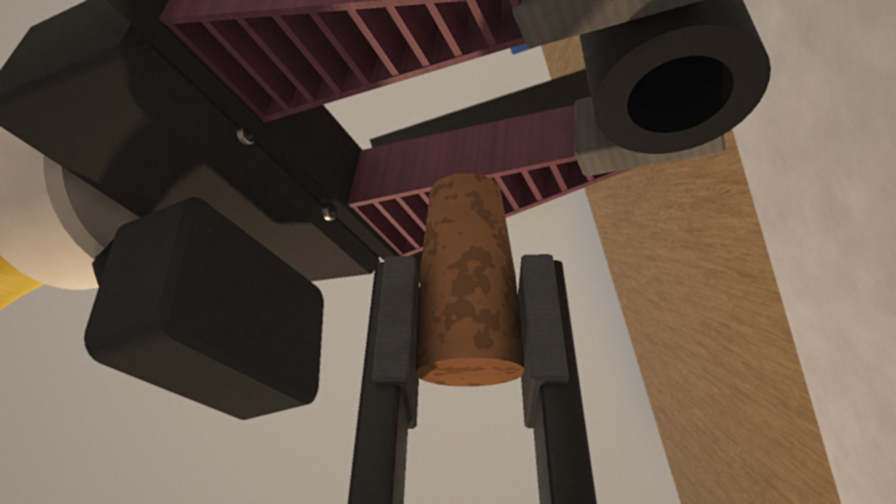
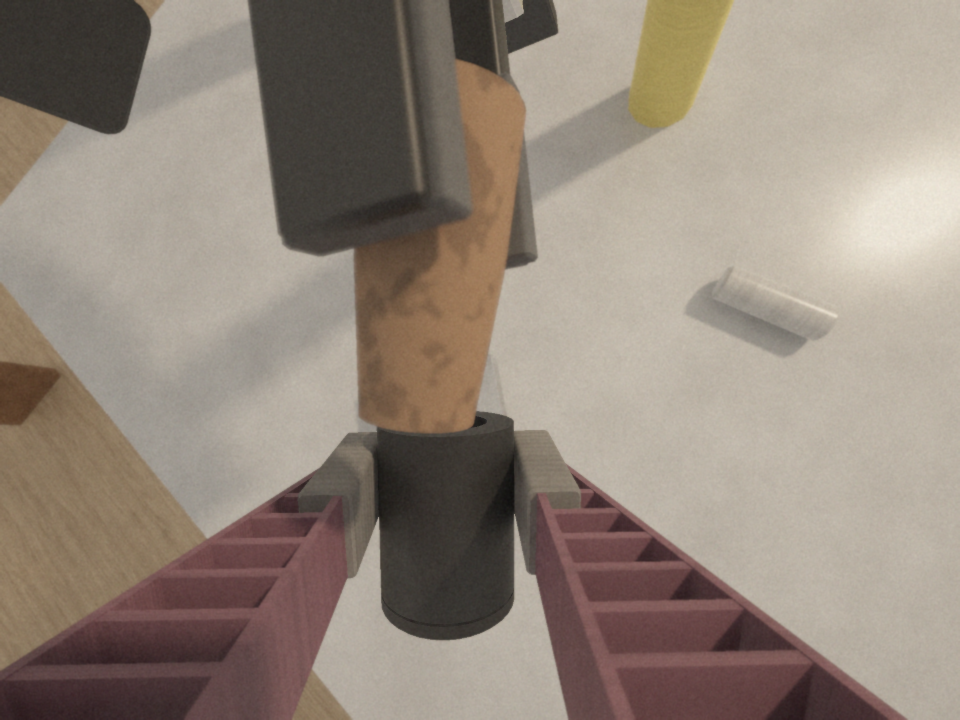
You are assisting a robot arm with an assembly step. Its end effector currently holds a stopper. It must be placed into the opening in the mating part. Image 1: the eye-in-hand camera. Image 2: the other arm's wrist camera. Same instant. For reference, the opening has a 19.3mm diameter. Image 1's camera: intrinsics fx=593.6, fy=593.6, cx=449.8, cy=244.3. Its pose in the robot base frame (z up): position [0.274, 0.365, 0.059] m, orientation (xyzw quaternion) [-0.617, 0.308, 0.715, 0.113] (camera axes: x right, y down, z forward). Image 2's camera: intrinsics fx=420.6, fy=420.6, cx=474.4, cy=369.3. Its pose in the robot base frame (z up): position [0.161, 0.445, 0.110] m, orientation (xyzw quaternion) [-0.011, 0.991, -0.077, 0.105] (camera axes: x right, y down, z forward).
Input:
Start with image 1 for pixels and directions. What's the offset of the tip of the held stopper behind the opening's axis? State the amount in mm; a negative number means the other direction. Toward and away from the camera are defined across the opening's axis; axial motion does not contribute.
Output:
7
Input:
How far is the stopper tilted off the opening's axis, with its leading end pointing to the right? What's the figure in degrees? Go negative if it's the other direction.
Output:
1
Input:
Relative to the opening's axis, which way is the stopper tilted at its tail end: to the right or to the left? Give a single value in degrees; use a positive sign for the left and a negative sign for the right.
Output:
1
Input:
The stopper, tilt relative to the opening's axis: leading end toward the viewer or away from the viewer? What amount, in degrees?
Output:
toward, 7 degrees
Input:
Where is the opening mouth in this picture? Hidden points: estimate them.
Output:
(679,97)
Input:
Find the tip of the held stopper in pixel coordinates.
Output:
(465,193)
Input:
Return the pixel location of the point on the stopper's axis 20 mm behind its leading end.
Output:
(467,282)
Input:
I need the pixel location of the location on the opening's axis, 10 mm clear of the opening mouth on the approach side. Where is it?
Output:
(691,135)
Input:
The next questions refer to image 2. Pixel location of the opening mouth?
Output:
(446,421)
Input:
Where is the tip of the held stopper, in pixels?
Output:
(417,417)
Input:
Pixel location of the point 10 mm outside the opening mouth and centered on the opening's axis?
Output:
(445,378)
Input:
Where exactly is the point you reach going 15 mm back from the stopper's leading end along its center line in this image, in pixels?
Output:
(427,299)
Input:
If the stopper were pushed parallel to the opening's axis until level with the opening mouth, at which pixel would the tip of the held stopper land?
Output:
(418,486)
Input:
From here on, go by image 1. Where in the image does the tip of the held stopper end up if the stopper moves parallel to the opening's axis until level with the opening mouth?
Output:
(464,159)
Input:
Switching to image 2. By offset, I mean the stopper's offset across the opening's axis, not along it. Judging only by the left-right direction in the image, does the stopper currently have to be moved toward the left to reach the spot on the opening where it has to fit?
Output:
No
